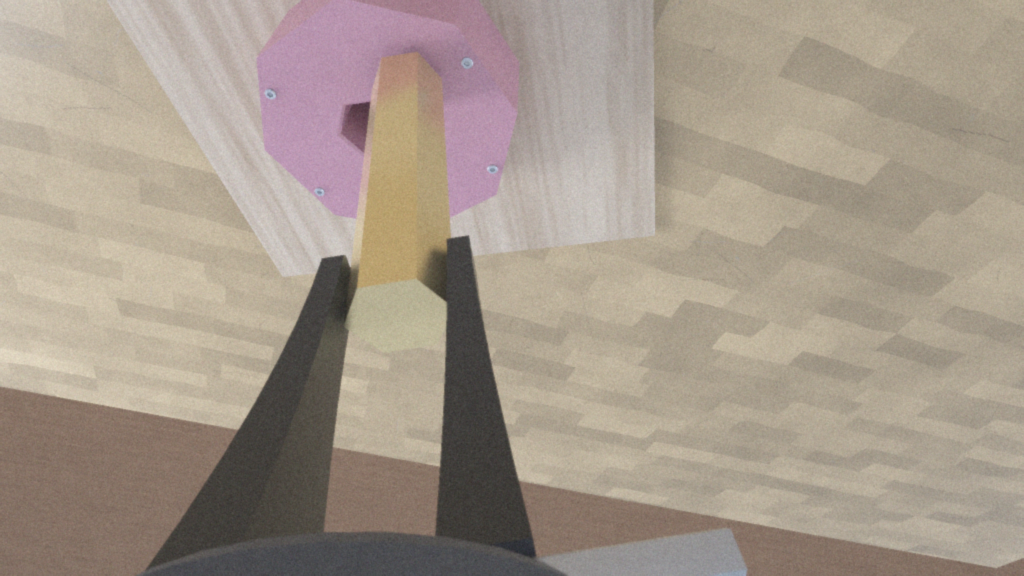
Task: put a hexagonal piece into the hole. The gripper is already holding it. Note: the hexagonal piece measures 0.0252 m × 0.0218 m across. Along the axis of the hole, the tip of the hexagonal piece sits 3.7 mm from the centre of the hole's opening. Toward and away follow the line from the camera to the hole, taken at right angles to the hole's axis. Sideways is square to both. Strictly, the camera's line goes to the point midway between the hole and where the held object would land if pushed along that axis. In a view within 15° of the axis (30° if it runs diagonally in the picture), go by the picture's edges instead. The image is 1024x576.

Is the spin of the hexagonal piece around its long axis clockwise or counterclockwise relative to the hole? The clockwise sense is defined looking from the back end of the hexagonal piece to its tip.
clockwise
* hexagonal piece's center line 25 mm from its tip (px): (405, 119)

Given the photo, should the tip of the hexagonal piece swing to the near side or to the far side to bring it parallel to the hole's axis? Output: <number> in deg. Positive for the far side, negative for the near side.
-5

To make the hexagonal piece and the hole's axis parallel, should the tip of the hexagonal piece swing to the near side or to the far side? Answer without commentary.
near side
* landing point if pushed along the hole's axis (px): (408, 79)
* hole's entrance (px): (371, 130)
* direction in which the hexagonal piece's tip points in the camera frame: [-0.11, -0.70, 0.71]
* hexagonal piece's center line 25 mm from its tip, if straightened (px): (395, 122)

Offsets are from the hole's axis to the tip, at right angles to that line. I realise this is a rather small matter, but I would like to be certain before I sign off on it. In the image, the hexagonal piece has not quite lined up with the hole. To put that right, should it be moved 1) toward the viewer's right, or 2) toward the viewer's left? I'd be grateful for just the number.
2

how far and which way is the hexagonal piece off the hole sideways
7 mm right

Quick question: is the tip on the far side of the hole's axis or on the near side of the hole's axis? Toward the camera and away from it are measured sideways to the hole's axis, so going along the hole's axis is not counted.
near side

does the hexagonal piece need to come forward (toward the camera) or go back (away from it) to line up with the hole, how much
back, 26 mm
